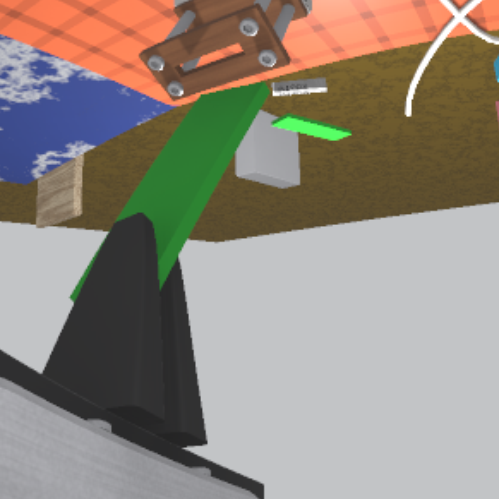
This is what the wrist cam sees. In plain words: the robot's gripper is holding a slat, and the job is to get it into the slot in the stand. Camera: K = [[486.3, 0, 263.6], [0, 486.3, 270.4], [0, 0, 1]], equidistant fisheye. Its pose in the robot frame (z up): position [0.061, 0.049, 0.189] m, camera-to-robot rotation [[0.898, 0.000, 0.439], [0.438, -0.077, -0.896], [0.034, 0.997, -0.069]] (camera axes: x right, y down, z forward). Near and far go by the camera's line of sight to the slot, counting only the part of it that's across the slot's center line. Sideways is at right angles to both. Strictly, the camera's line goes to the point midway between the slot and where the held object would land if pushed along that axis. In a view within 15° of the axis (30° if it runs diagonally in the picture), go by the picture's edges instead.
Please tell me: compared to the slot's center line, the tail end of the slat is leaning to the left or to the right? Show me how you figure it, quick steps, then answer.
Leading end at [234, 92]
50 mm back along its center line: [170, 193]
If it were straight, that would be at [188, 196]
The difference has a component of 17.6 px to the left
At about 3.33 px/mm, that's 17.6 / 3.33 = 5.3 mm
Its tail end leans asin(5.3 / 50) = 6° that way, so its leading end points to the right
Answer: left
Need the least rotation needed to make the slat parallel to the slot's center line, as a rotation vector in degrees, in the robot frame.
[-3, 5, -3]
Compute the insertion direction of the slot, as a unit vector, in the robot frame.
[0.43, -0.28, -0.86]
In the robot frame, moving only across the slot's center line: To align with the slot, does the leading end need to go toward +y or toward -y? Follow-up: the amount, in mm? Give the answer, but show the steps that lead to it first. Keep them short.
Move to the right ≈ -13.7 mm, along [0.90, 0.13, 0.41]
Move further from the camera ≈ -4.1 mm, along [0.00, -0.95, 0.31]
y: -13.7 × 0.13 + -4.1 × -0.95 = 2.1 mm
Answer: 2.1 mm +y
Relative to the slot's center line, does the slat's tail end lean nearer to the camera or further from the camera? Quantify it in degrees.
3° further
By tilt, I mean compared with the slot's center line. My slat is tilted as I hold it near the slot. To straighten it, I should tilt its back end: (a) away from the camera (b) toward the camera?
b
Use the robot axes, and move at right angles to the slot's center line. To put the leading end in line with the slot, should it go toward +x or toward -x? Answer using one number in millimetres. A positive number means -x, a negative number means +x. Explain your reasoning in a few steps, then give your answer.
Move to the right ≈ -13.7 mm, along [0.90, 0.13, 0.41]
Move further from the camera ≈ -4.1 mm, along [0.00, -0.95, 0.31]
x: -13.7 × 0.9 + -4.1 × 0.0 = -12.3 mm
Answer: 12.3
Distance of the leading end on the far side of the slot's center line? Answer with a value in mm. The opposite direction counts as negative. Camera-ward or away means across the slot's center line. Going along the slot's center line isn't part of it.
4.1
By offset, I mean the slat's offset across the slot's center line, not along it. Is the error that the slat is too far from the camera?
Yes
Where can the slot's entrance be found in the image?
[208, 60]
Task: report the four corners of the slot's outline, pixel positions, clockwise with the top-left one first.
[173, 67], [238, 43], [245, 54], [181, 77]
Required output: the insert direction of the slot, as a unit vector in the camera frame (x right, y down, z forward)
[0.23, -0.84, 0.50]
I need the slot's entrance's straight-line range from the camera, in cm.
18.0 cm
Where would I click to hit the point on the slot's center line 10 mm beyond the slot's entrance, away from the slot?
[199, 76]
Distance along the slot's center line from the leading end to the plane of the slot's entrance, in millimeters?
5.1 mm
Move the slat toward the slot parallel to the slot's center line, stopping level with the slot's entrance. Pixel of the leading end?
[238, 84]
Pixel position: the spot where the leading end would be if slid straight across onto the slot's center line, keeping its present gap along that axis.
[203, 68]
